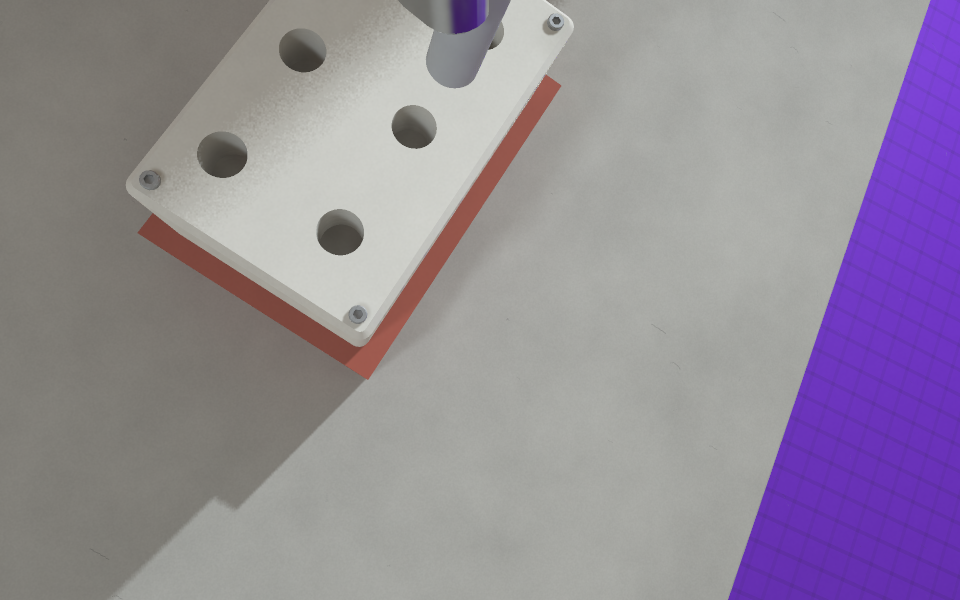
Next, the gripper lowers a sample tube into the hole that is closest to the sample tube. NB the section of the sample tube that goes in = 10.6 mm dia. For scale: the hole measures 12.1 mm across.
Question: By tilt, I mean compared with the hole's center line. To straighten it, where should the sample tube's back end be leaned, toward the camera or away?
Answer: It should be leaned toward the camera.
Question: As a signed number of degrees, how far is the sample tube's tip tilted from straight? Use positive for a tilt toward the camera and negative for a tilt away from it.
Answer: +5°
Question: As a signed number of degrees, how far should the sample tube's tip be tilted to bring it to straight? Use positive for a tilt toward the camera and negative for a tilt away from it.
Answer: -5°
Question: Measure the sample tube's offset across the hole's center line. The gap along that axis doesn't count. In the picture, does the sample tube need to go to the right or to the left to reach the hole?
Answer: It needs to go to the left.
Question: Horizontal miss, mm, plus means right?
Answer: 4.4 mm
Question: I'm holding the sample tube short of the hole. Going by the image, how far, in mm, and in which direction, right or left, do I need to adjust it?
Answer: 4.4 mm, left
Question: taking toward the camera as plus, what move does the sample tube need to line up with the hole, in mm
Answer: -3.3 mm
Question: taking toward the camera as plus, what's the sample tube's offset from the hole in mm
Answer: +3.3 mm
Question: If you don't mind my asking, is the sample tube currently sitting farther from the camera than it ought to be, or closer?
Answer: closer
